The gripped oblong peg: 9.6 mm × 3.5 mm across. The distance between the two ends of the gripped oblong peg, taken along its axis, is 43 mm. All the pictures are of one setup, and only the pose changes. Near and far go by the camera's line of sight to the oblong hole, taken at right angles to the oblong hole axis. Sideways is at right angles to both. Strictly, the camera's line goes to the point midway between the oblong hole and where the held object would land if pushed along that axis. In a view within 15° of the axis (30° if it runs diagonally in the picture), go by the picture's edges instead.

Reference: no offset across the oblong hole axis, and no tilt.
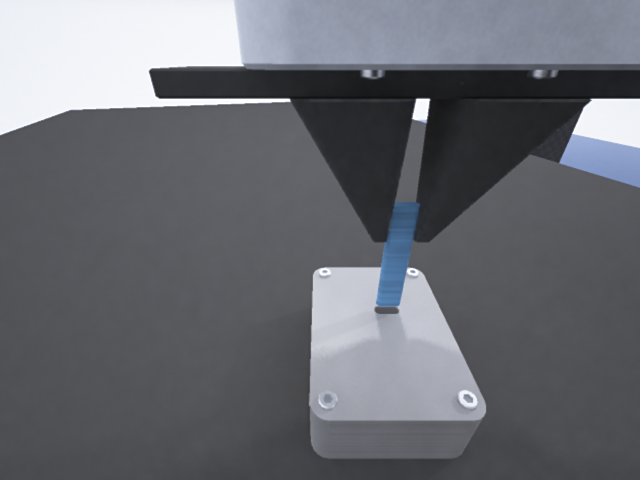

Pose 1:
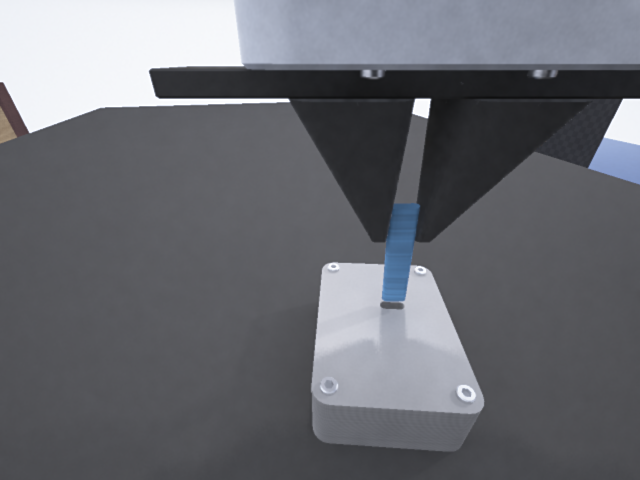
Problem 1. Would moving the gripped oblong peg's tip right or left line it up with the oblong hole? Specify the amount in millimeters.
0.0 mm
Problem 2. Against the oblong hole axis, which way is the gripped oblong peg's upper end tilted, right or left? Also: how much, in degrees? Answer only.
Left, 2°
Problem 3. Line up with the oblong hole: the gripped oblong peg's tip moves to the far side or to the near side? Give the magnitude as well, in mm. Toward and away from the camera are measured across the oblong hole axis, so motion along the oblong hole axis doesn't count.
Far side, 0.1 mm
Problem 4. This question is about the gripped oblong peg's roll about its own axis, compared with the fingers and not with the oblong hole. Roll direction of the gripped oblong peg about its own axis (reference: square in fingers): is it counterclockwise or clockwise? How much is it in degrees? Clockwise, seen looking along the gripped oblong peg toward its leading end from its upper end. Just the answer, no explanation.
Clockwise, 5°
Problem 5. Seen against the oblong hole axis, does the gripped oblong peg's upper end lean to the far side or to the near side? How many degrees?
Near side, 6°

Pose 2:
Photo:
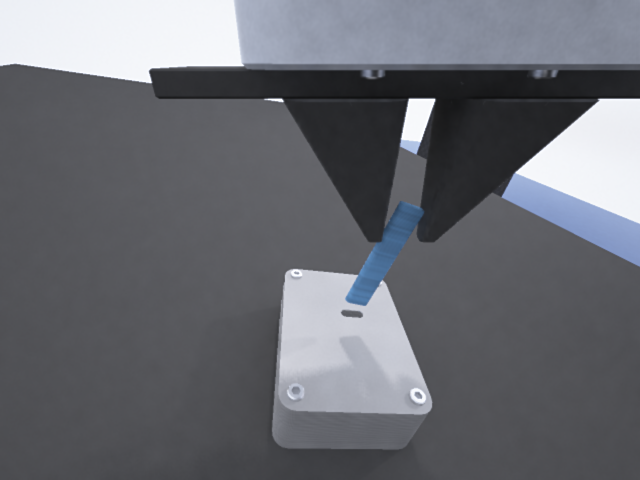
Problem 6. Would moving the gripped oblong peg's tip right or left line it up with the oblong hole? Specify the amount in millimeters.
0.0 mm
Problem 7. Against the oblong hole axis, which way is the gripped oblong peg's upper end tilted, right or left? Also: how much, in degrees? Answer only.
Right, 11°
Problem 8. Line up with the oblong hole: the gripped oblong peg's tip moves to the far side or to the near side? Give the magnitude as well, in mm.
Far side, 8.1 mm
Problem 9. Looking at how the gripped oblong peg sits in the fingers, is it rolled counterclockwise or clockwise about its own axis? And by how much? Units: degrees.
Counterclockwise, 8°
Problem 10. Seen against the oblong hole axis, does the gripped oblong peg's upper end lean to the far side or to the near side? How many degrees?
Far side, 5°

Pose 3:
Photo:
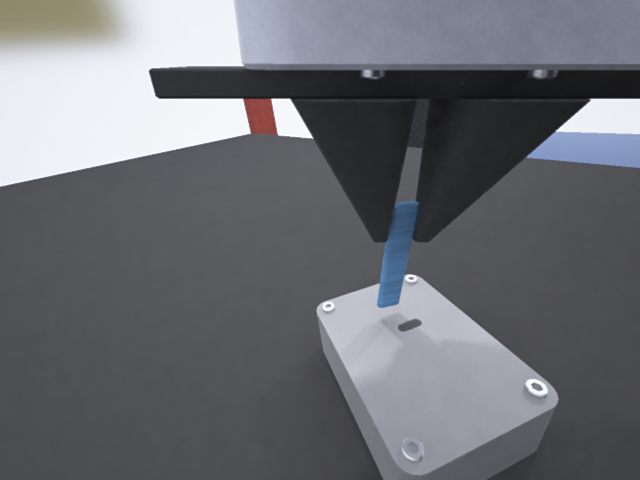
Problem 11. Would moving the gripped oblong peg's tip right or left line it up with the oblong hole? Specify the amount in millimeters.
Right, 8.5 mm
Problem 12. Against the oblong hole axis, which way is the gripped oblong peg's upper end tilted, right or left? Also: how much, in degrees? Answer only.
Right, 8°
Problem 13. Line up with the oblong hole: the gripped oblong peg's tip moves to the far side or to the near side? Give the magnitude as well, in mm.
Near side, 5.3 mm
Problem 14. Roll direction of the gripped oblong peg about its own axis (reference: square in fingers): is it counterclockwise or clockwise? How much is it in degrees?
Counterclockwise, 18°
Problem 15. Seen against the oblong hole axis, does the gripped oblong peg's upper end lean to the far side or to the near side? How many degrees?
Near side, 2°

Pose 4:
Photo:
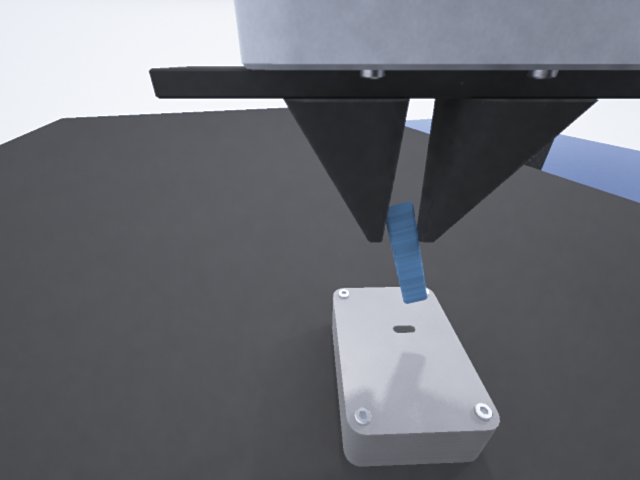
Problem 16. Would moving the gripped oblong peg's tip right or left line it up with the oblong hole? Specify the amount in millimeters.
Left, 1.5 mm
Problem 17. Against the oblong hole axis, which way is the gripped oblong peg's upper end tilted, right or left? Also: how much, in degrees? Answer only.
Left, 16°
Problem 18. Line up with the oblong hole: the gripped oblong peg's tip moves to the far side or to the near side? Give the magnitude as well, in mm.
Far side, 3.2 mm
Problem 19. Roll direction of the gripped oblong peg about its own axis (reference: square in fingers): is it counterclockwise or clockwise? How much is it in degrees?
0°
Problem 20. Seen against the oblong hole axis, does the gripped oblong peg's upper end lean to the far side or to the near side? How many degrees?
Near side, 9°

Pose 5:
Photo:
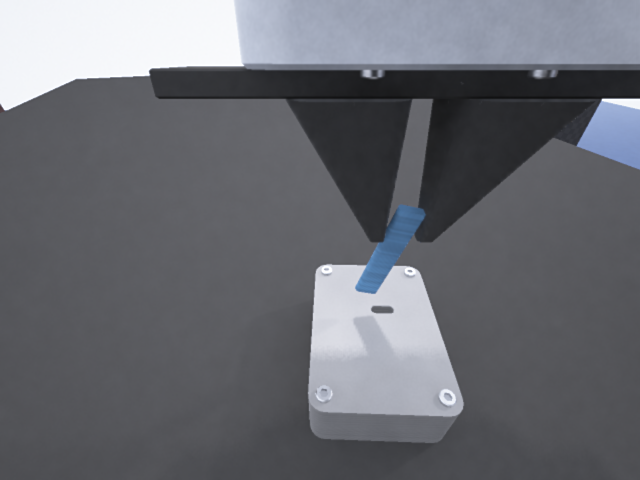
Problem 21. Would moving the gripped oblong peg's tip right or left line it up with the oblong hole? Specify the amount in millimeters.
Right, 8.3 mm
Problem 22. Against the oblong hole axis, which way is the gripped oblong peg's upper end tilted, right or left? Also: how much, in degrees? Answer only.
Right, 15°
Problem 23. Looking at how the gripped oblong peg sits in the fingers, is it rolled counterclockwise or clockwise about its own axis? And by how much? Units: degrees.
Clockwise, 1°
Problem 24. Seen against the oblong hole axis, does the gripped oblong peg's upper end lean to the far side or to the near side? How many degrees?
Near side, 3°

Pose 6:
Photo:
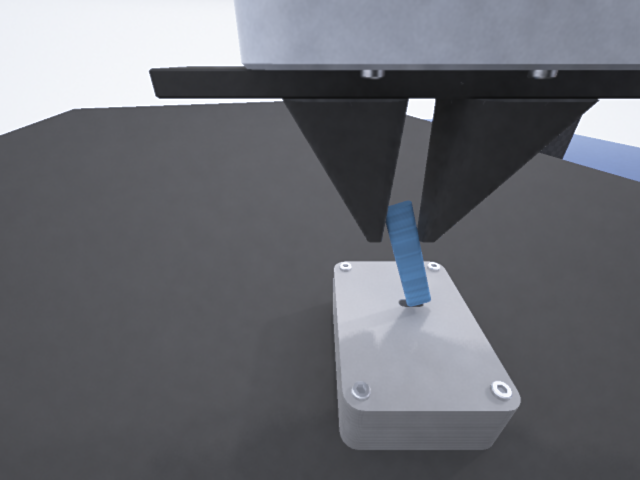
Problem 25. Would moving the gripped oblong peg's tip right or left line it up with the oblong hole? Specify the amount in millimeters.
Left, 2.7 mm
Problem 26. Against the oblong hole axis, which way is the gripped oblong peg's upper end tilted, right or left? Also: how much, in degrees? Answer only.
Left, 18°
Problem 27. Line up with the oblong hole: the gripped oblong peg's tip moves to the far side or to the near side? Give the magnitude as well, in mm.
Far side, 1.0 mm
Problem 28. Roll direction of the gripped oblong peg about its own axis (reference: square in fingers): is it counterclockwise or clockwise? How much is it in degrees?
0°

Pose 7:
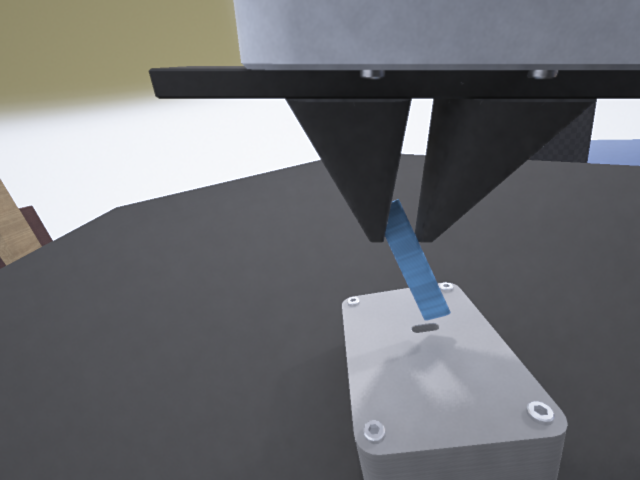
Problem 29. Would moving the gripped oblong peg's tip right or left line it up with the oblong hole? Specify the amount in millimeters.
Left, 4.3 mm
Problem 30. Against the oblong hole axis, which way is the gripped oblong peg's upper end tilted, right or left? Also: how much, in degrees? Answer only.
Left, 20°
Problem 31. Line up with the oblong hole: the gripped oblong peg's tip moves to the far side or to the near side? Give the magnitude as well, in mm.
Far side, 2.4 mm
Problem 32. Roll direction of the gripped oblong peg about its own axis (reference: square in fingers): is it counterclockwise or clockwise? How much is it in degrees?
Clockwise, 24°
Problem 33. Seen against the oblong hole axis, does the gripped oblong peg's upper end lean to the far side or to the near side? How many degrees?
Far side, 10°
